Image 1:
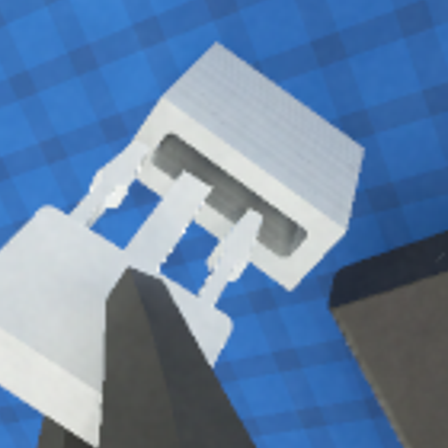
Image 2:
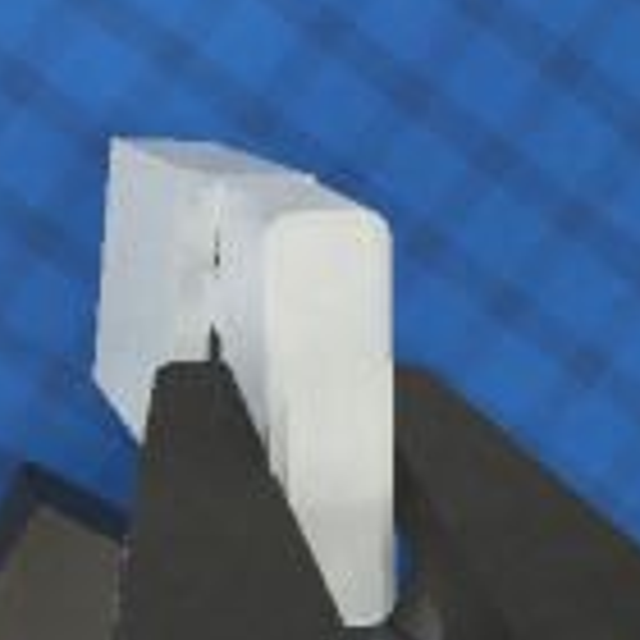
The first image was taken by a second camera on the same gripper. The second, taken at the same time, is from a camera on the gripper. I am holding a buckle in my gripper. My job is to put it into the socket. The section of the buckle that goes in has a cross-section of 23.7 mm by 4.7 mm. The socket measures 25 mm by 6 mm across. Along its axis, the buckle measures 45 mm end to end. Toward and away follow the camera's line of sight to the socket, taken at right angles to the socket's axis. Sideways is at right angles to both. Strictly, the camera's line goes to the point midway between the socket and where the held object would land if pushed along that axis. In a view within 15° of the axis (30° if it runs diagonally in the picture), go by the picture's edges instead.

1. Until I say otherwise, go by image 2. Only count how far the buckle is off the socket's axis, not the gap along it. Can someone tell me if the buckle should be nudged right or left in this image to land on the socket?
It should be nudged right.
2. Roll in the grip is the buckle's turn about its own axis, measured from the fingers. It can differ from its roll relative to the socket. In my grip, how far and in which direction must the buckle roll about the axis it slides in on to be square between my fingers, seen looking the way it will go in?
4° clockwise
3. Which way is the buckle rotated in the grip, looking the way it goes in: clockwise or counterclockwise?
counterclockwise
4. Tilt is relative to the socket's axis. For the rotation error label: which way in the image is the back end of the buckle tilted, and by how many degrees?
Left, 9°
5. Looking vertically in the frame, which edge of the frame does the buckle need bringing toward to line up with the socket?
The bottom edge
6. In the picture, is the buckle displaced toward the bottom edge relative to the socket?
No
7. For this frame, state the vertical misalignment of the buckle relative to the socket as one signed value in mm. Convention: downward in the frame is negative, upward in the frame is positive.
+4.7 mm
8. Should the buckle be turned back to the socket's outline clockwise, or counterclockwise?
clockwise
